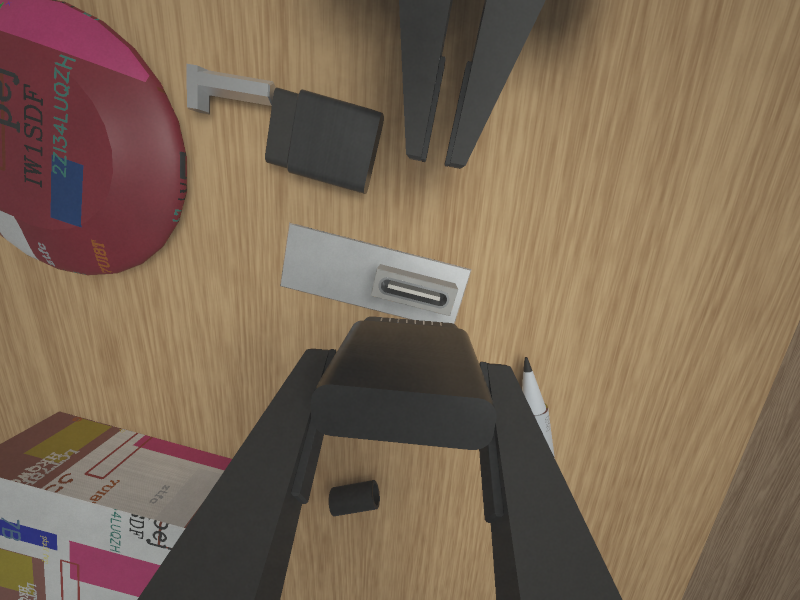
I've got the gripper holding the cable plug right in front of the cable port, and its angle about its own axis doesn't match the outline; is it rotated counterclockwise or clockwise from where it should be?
It's rotated 10° counterclockwise from where it should be.
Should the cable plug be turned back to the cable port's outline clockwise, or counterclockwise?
clockwise
